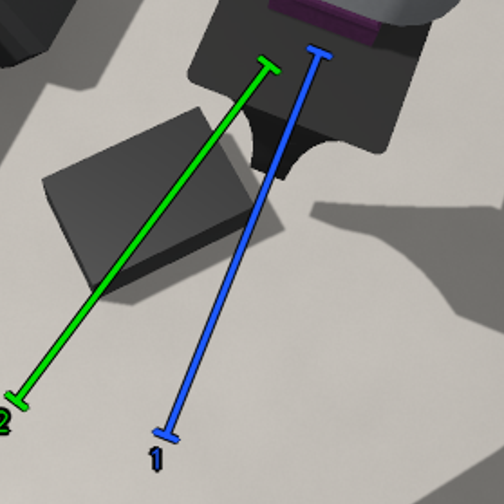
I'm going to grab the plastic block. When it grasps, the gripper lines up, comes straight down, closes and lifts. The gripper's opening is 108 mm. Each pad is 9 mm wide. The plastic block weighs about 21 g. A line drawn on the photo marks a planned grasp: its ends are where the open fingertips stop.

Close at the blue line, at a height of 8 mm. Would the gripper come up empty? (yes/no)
yes
